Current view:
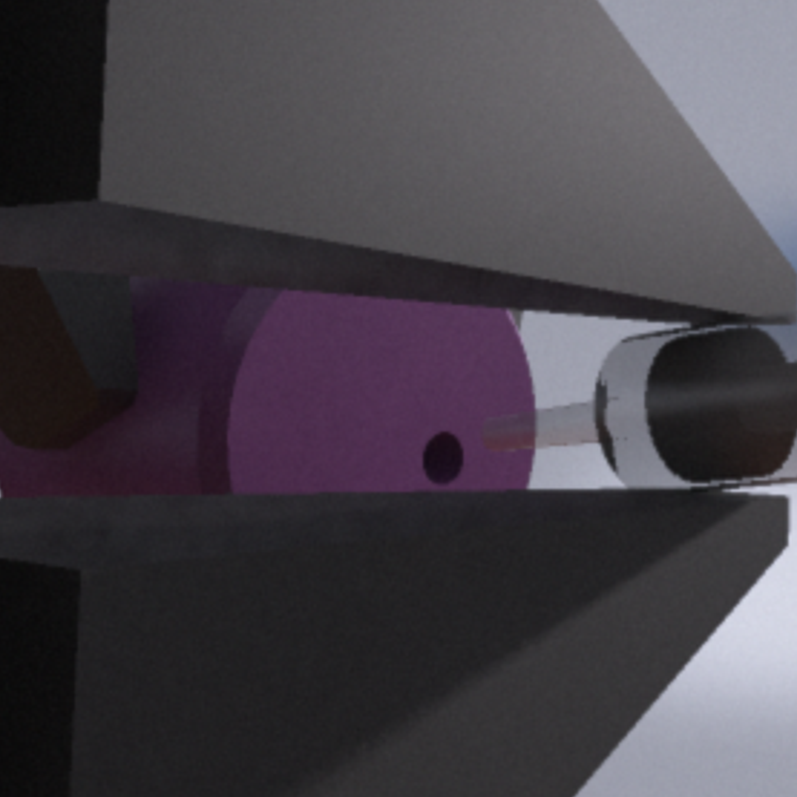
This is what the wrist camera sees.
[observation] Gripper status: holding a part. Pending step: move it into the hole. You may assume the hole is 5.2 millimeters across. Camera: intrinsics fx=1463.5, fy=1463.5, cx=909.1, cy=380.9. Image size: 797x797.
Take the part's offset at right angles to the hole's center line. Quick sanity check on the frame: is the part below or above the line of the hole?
Above
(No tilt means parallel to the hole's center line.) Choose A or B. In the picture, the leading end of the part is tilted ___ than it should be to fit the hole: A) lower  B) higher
A
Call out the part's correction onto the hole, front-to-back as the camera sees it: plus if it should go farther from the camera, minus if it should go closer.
+10.4 mm
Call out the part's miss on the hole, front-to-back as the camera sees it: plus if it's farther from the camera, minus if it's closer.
-10.4 mm
